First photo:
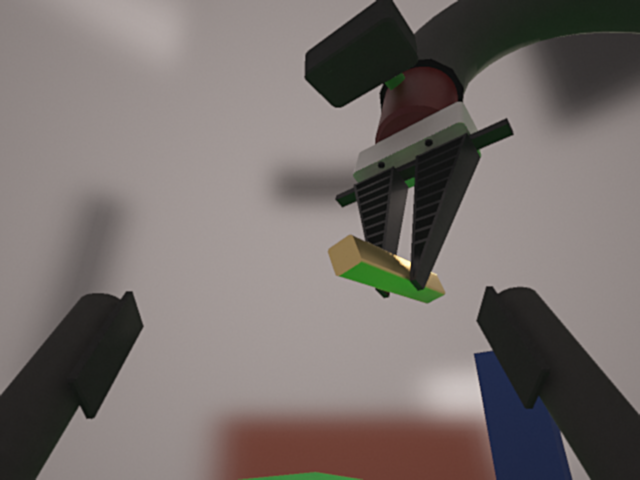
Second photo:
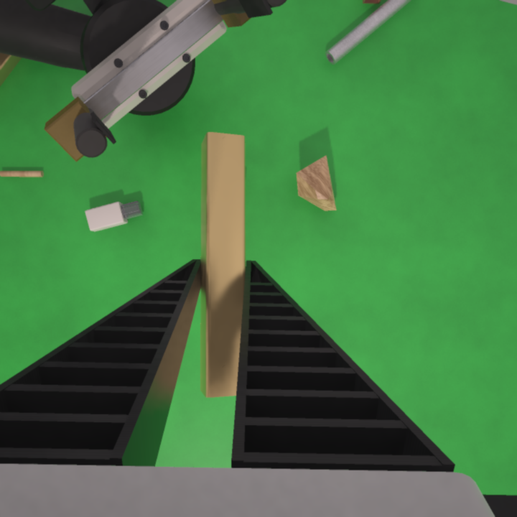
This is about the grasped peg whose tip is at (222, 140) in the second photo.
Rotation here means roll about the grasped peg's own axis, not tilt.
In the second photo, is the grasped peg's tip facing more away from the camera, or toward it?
Away
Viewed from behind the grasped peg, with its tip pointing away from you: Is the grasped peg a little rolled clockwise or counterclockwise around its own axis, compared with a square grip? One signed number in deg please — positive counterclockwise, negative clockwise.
-16
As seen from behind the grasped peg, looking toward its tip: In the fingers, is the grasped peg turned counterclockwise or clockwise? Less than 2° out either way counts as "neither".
Clockwise
